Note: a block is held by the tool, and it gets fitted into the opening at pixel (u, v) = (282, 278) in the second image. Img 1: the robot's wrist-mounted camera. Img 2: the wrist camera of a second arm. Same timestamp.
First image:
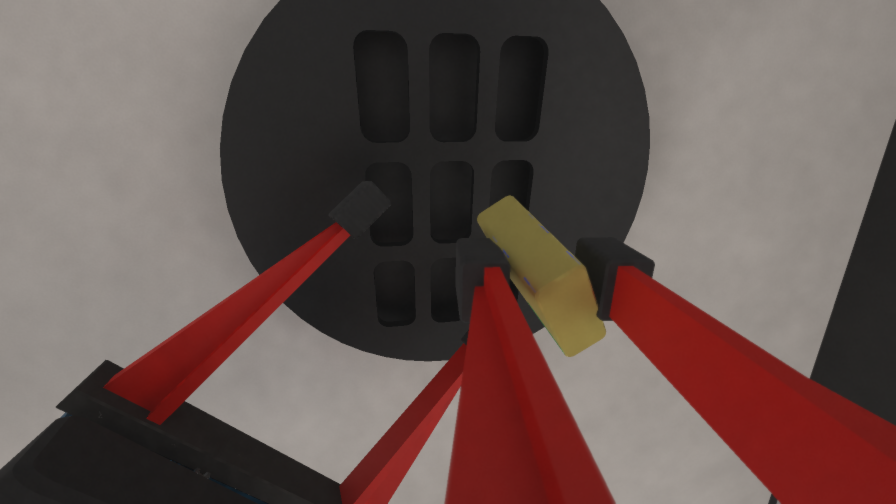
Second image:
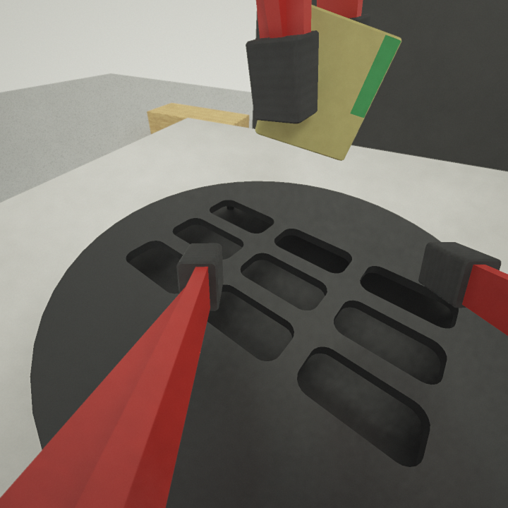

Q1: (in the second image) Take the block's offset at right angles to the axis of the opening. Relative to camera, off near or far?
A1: Far

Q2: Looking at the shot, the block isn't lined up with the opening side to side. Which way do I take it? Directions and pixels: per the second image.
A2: Right

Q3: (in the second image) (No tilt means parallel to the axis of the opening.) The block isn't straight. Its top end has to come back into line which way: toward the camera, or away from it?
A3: toward

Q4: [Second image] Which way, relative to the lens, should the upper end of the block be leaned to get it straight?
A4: Toward the lens

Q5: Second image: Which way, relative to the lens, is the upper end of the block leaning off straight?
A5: Away from the lens

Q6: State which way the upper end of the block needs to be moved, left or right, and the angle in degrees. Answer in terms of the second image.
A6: Left, 12 degrees
